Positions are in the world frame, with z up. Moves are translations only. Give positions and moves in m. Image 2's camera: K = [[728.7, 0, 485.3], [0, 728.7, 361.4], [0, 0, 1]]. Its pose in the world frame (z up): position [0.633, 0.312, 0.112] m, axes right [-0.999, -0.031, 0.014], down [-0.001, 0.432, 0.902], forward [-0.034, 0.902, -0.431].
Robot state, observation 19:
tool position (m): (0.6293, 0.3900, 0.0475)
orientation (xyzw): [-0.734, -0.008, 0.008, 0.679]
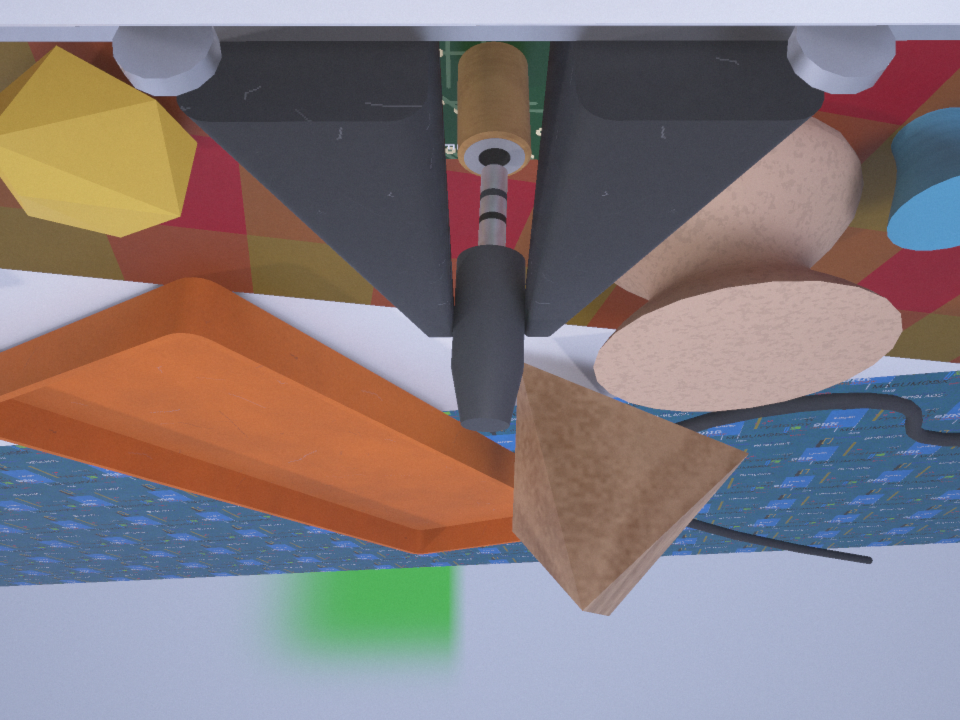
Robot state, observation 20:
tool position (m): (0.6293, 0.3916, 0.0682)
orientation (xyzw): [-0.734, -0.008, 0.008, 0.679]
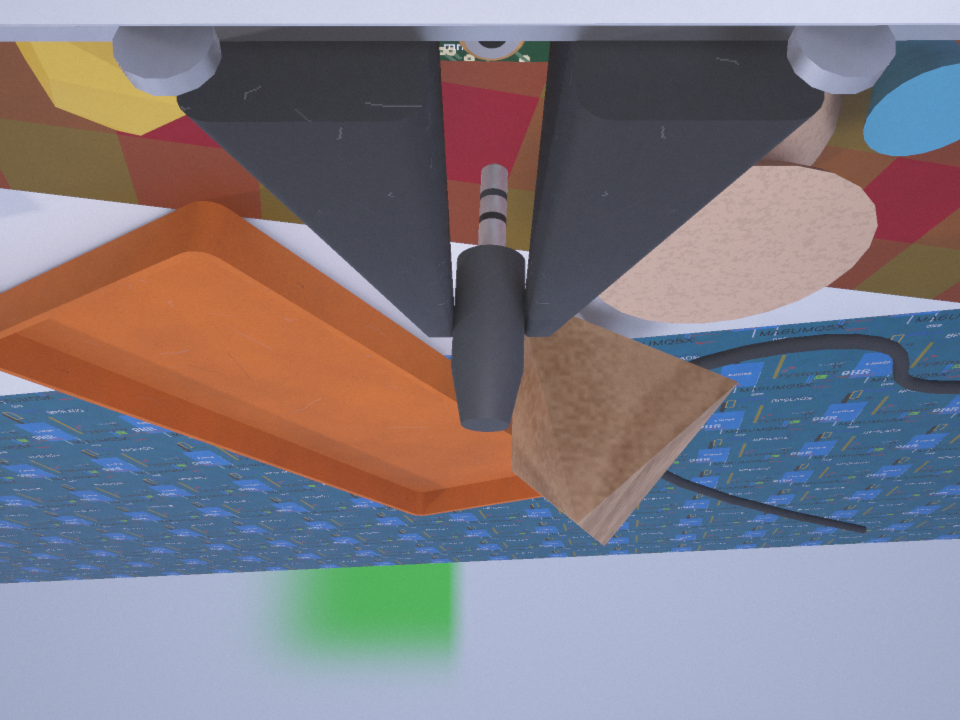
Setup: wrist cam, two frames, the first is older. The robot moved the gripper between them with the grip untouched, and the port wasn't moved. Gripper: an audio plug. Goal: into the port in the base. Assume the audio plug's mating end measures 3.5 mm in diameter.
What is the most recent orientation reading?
[-0.734, -0.008, 0.008, 0.679]
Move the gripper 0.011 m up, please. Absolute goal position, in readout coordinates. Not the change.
(0.6293, 0.3916, 0.0792)
